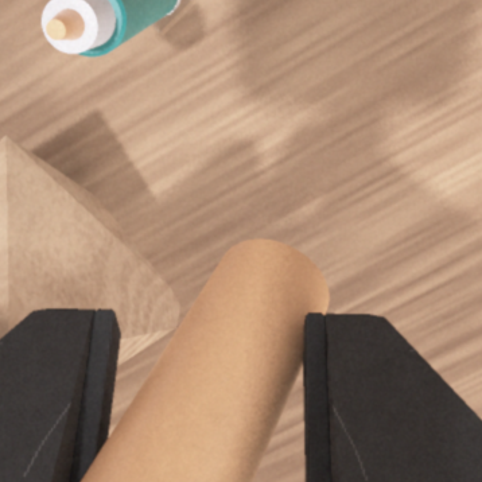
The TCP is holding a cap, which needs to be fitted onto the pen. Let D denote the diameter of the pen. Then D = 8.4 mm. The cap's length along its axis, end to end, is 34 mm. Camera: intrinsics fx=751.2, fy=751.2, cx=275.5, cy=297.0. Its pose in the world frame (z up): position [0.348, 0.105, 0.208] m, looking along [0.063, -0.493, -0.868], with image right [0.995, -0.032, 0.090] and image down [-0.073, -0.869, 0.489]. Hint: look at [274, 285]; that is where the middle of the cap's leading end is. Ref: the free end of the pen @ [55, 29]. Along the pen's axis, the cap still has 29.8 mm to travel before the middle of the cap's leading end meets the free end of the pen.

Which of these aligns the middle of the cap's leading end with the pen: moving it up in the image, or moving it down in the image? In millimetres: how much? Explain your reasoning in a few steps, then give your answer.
Leading end at [274, 285], pen at [55, 29]
Gap along the axis ≈ 29.8 mm
Pushed straight on, it lands at [270, 199]
Its miss has a component of 170.4 px down in the image
Scale that way ≈ 7.55 px/mm
Offset = 170.4 / 7.55 = 22.6 mm
So: up, 22.6 mm
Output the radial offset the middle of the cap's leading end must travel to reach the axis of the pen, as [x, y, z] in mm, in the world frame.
[-26.3, 23.4, -3.8]
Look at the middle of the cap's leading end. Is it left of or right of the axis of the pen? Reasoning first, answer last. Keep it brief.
Leading end at [274, 285], pen at [55, 29]
Gap along the axis ≈ 29.8 mm
Pushed straight on, it lands at [270, 199]
Its miss has a component of 204.6 px right
Scale that way ≈ 7.49 px/mm
Offset = 204.6 / 7.49 = 27.3 mm
So: right
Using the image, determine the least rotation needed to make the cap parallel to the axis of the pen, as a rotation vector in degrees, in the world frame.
[-15, 20, -3]
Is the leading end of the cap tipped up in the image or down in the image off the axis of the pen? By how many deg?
up, 16 deg
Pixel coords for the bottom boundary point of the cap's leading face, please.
[279, 328]
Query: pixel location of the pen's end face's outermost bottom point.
[56, 40]
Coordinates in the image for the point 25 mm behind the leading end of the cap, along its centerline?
[173, 475]
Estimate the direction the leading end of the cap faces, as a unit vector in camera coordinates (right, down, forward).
[0.32, -0.63, 0.71]
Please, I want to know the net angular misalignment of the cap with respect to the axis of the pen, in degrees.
26 deg
